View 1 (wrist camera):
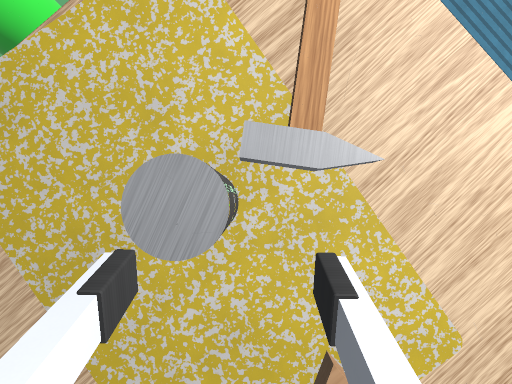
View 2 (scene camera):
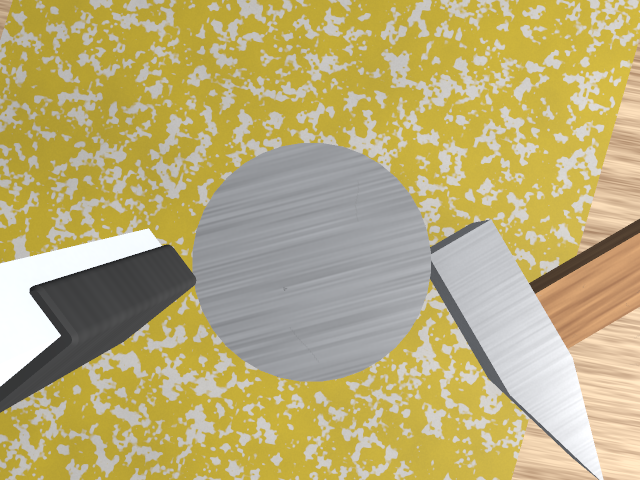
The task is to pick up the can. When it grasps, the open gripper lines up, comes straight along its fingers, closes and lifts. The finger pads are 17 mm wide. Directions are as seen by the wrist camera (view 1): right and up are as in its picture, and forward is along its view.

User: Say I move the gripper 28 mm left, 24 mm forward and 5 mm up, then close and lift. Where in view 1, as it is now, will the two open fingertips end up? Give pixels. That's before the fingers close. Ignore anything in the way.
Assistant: (95, 248) and (248, 251)

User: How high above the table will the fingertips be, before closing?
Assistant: 138 mm

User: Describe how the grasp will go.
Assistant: The fingers miss it, and close on air.

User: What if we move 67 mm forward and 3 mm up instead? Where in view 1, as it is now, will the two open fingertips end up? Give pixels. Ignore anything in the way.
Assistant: (174, 240) and (295, 242)

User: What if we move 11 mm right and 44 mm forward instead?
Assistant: (184, 252) and (320, 254)

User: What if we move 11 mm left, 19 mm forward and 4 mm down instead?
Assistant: (127, 270) and (283, 272)

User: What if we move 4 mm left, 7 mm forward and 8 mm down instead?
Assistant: (133, 285) and (301, 287)
